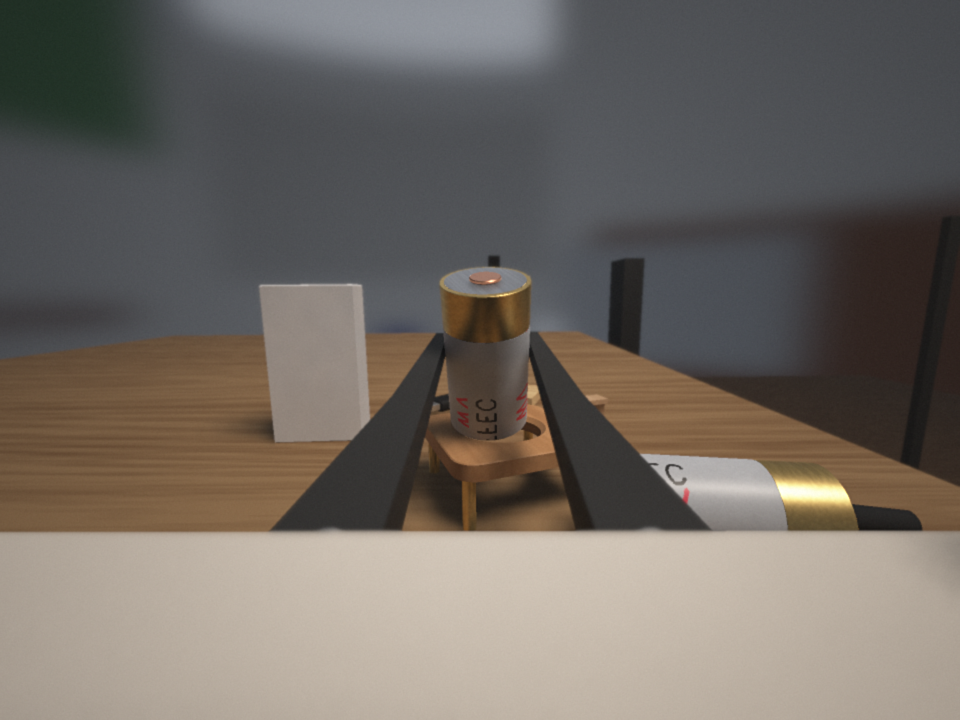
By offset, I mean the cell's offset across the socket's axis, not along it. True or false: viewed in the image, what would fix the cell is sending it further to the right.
True
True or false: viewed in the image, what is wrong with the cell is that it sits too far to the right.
False
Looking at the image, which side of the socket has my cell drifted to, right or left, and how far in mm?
Left, 6 mm
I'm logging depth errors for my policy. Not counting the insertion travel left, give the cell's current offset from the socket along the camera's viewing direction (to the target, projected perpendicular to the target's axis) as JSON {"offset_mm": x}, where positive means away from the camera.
{"offset_mm": -2}
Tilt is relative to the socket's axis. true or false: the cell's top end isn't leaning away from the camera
true
